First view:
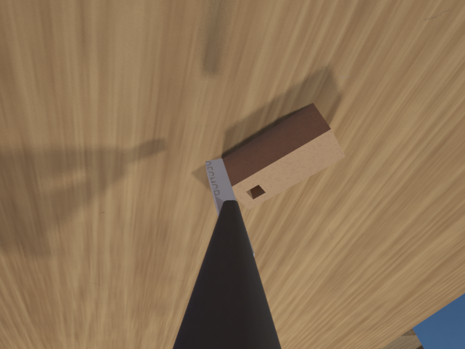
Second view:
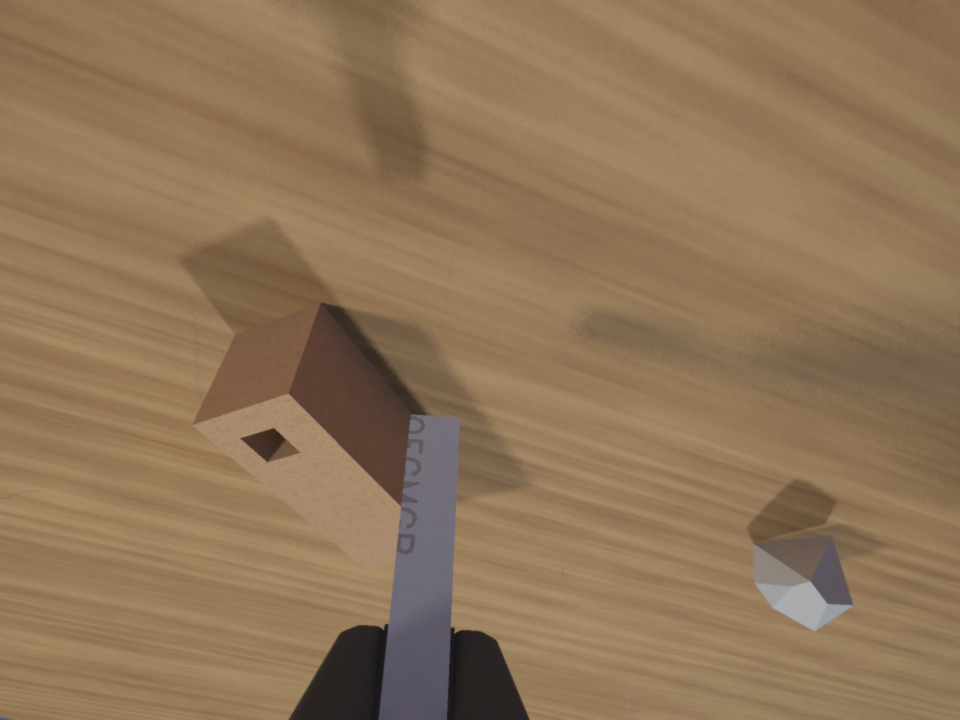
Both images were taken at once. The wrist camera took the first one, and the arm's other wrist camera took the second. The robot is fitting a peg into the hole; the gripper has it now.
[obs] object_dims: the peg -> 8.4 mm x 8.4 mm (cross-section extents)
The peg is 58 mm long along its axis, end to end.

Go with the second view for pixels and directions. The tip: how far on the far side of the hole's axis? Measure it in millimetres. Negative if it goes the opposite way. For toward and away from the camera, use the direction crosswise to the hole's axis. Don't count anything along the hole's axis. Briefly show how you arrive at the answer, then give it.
The second view: tip at [434, 428], hole at [270, 445]
The first view: tip at [214, 165], hole at [255, 192]
Let g be the gap along the axis, d the offset away from the second view's camera, and s the offset to the right in the second view
s ≈ 29.3 mm
In the second view it looks -10.7 mm out along the axis: 0.82 g + 0.56 d - 0.07 s = -10.7
In the first view it looks -16.2 mm across the axis (right is positive): 0.91 d + 0.41 s = -16.2
Solving: g = 10.6 mm, d = -31.0 mm
Answer: -31.0
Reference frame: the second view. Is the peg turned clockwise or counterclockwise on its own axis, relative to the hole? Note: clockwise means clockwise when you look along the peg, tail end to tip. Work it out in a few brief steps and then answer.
Across its tip, its midline runs from [413, 426] to [455, 429]
Matched to the hole, that would run from [416, 433] to [452, 423]
So it's rolled about 31° clockwise
Answer: Clockwise
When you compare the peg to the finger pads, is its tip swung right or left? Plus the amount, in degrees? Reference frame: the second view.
0°
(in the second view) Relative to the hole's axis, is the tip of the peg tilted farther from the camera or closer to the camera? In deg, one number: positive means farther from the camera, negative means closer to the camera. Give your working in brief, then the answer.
Tip at [434, 428]
30 mm back along its center line: [421, 598]
If it were straight, that would be at [413, 592]
The difference has a component of 6.3 px farther from the camera
At about 3.3 px/mm, that's 6.3 / 3.3 = 1.9 mm
Its tail end leans asin(1.9 / 30) = 4° that way, so its tip points closer to the camera
Answer: -4
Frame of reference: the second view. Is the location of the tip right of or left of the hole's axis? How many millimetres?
Right, 29.3 mm
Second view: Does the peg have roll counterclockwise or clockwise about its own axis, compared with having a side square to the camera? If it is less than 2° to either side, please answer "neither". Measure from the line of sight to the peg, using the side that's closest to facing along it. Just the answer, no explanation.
neither
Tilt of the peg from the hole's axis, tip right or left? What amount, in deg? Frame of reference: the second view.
Left, 3°
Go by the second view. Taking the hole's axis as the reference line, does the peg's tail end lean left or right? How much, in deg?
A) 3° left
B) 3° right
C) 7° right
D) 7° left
B
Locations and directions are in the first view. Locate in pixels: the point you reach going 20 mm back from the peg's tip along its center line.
[222, 192]
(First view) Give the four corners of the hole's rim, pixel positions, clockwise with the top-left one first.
[245, 191], [258, 184], [265, 192], [253, 199]
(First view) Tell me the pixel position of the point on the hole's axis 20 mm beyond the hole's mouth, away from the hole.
[263, 217]
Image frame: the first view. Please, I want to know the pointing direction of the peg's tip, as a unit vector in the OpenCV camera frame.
[-0.23, -0.64, 0.74]
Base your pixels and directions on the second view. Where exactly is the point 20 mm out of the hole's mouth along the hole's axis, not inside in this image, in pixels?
[241, 529]
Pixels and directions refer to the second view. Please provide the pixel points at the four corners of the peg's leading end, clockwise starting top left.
[414, 414], [456, 417], [453, 441], [413, 438]
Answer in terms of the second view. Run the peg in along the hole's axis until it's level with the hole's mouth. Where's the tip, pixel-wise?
[439, 384]
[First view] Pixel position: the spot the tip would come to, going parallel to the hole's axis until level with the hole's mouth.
[211, 152]
